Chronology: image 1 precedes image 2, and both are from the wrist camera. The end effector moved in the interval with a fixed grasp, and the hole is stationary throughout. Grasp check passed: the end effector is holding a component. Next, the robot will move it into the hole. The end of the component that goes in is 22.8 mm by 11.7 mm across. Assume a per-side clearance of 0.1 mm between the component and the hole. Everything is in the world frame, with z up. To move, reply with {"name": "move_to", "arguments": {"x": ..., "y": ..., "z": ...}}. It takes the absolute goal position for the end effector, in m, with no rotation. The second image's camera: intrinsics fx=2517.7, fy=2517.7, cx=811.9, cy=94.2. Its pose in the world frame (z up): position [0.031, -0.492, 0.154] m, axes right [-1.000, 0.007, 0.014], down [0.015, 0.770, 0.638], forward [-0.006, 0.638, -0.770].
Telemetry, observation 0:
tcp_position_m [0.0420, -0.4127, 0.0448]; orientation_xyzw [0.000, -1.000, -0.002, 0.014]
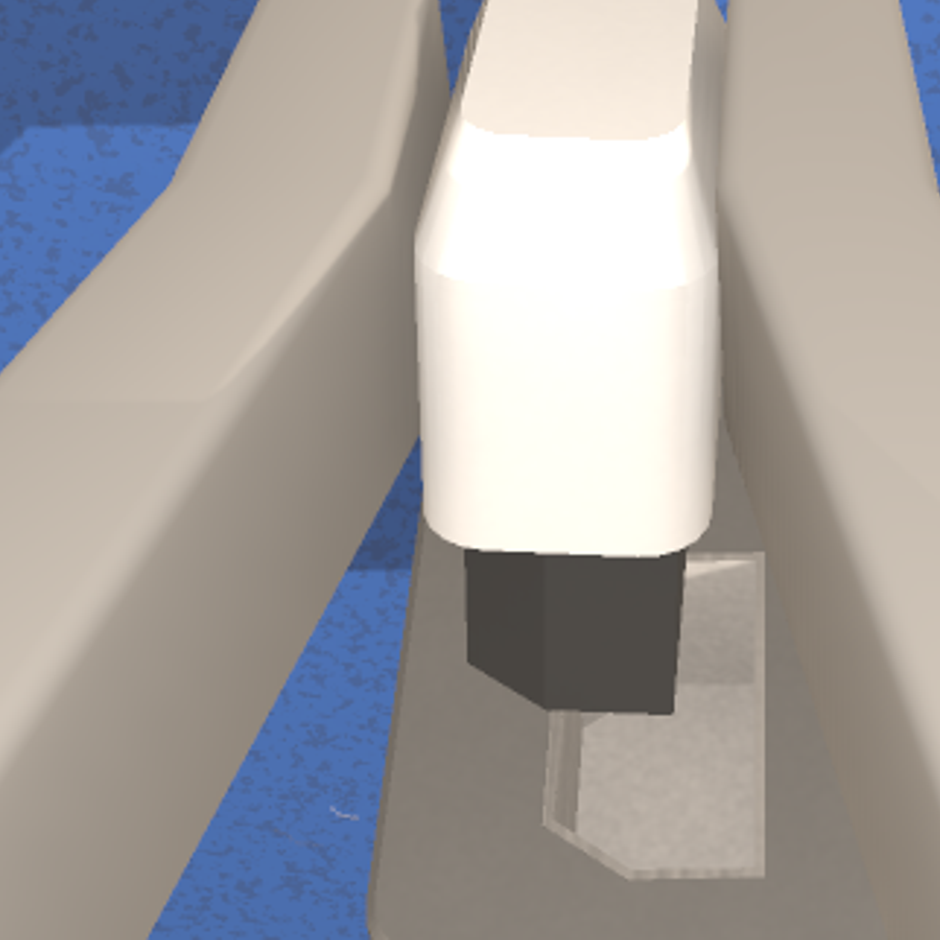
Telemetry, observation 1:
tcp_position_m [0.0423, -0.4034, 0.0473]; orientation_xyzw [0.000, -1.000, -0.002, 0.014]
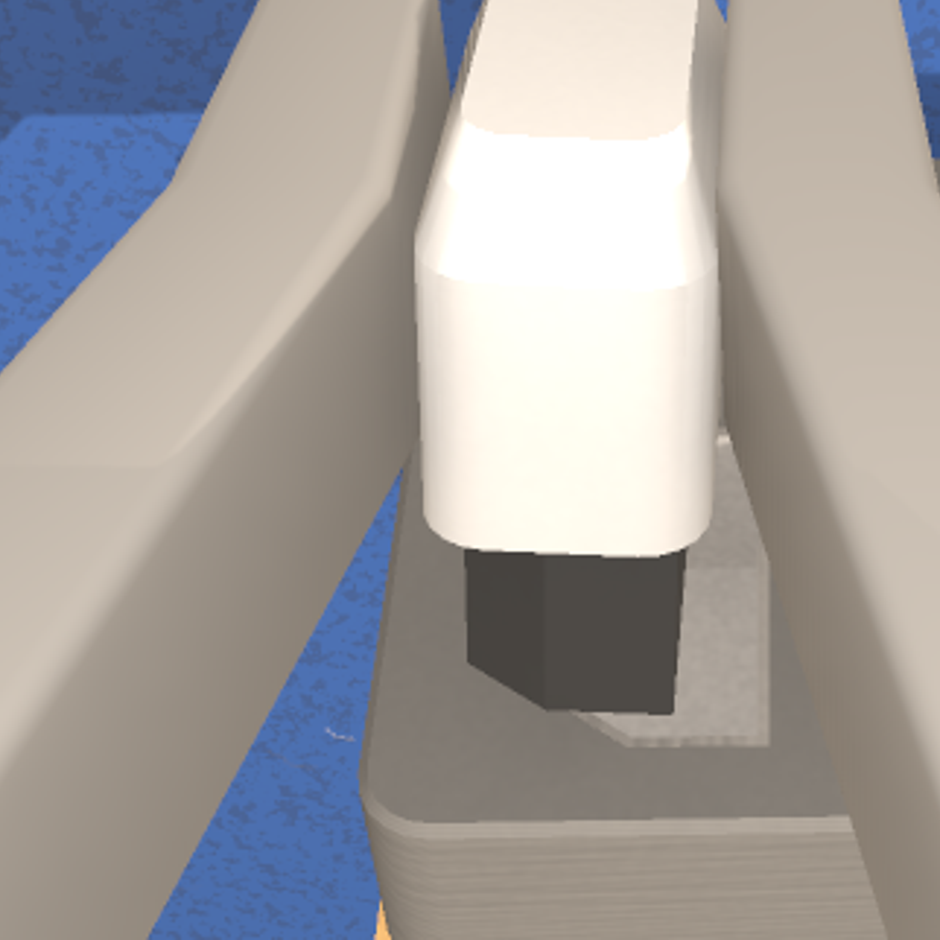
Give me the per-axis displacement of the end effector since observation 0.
[0.0003, 0.0093, 0.0025]

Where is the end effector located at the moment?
[0.0423, -0.4034, 0.0473]
